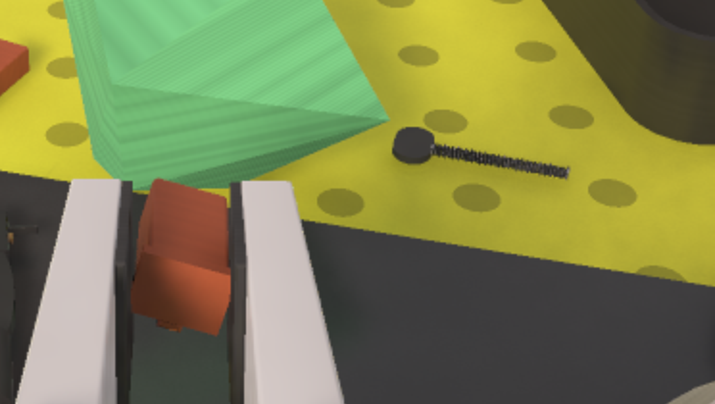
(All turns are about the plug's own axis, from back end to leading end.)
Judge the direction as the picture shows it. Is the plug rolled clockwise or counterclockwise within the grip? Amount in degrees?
16° clockwise
